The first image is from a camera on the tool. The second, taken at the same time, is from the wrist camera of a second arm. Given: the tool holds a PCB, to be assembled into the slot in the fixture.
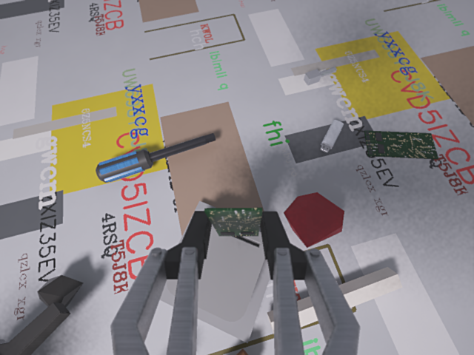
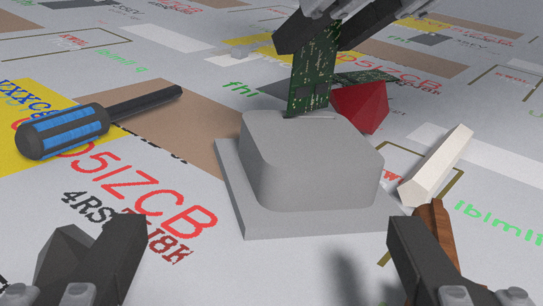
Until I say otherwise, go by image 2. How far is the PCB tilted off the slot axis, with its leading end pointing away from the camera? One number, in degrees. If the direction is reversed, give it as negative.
1

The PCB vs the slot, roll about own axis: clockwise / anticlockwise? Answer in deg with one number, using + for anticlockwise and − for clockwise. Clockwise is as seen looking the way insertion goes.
22

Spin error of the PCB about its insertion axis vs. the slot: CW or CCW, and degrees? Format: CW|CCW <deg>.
CCW 22

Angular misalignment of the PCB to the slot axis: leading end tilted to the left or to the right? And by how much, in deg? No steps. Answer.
right, 2°

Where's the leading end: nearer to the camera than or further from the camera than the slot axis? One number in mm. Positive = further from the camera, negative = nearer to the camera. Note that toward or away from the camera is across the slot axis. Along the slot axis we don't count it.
-0.4
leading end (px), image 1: x=238, y=235
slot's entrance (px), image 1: x=240, y=237
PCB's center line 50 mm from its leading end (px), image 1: x=235, y=218
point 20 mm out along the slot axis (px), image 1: x=240, y=232
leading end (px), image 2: x=307, y=111
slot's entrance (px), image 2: x=309, y=117
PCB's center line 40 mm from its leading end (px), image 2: x=317, y=39
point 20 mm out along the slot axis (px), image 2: x=316, y=83
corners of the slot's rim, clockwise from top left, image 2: x=282, y=116, x=334, y=116, x=335, y=118, x=284, y=118
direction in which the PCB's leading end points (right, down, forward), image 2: [-0.10, 0.88, 0.47]
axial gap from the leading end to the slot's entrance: 3.5 mm
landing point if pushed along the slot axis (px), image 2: x=306, y=117
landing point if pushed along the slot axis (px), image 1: x=238, y=236
